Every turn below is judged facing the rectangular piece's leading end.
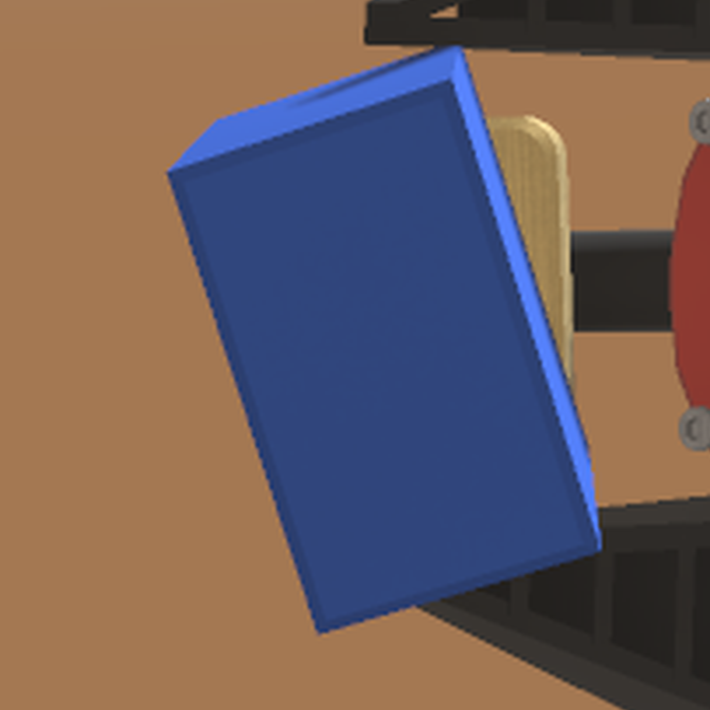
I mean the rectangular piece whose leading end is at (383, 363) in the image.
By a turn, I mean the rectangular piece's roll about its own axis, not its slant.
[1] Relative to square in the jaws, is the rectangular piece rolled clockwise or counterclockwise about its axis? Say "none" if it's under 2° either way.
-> Counterclockwise
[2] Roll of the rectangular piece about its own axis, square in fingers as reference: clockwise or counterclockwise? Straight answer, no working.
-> Counterclockwise
